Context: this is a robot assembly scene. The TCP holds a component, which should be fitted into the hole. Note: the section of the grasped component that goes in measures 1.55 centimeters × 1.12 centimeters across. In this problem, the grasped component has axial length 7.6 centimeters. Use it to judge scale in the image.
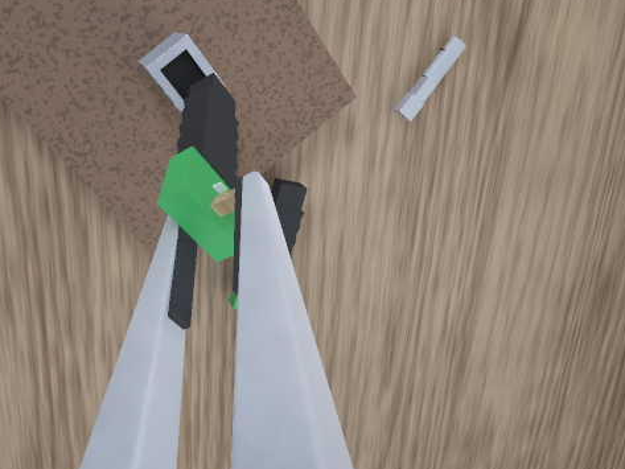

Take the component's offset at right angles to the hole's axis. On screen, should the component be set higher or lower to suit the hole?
higher

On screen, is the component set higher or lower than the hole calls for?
lower

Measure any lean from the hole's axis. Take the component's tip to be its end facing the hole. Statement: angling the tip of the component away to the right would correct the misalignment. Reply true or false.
false

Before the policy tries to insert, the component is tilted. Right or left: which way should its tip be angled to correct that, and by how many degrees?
Left, 14 degrees

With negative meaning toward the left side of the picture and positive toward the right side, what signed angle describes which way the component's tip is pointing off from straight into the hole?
+14°

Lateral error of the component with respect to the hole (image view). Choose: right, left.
Right

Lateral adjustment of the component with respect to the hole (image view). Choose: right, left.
Left

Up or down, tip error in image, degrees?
Up 24°

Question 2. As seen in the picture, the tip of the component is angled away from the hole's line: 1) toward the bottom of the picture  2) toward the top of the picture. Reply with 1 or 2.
2

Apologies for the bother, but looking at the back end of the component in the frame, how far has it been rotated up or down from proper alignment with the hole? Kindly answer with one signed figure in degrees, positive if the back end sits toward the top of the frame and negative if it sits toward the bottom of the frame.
-24°
